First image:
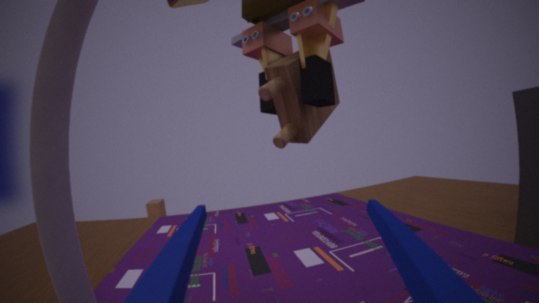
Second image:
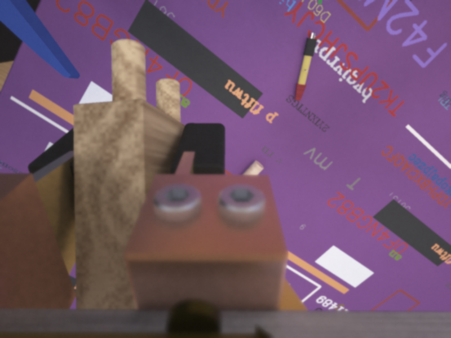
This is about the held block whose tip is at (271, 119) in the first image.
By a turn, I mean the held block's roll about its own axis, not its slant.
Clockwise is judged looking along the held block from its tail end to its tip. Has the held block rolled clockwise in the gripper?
No

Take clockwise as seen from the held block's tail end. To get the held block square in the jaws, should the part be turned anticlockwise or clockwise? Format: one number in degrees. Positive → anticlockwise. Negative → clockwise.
-9

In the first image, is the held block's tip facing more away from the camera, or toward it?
Toward
